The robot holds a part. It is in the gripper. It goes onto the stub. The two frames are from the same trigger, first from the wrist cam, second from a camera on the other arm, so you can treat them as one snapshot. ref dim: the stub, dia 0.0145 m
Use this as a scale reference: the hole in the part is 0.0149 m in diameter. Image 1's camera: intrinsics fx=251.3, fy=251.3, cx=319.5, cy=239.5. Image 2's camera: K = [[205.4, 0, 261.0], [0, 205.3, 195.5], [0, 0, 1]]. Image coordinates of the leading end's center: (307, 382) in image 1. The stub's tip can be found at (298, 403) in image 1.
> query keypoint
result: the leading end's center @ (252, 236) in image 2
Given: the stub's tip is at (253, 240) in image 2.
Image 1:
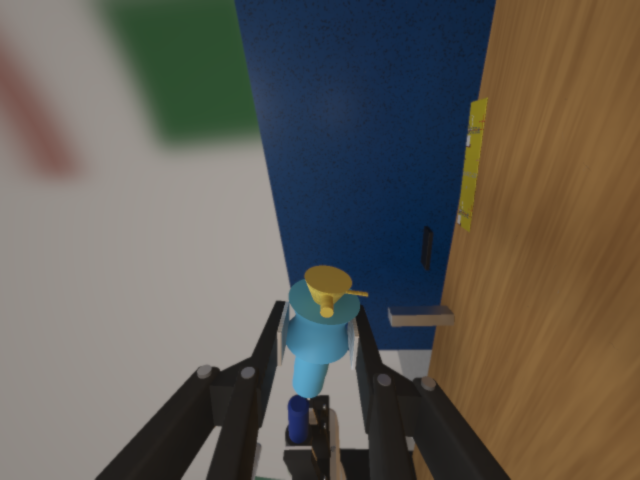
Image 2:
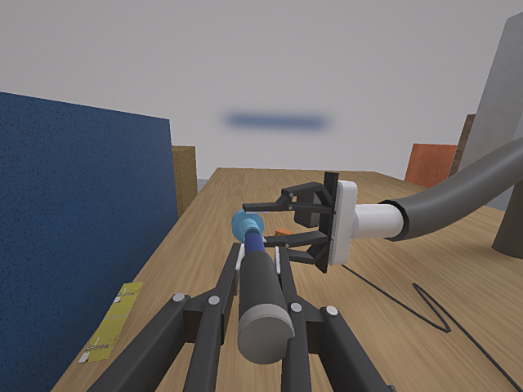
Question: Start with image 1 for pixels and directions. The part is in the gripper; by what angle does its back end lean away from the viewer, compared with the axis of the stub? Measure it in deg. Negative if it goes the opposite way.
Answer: 3
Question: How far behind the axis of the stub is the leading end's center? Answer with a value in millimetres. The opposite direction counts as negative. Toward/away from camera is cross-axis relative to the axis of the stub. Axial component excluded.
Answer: -1
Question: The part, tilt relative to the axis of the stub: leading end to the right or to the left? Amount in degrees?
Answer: Left, 7°
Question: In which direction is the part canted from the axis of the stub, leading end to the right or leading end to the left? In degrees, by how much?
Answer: Left, 7°
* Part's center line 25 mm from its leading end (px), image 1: (313, 354)
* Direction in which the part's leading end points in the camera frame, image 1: [-0.15, 0.89, 0.43]
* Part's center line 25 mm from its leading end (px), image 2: (249, 230)
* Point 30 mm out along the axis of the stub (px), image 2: (251, 228)
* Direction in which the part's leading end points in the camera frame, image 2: [0.16, 0.06, -0.98]
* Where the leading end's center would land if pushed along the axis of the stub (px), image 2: (253, 247)
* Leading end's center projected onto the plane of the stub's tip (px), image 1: (307, 404)
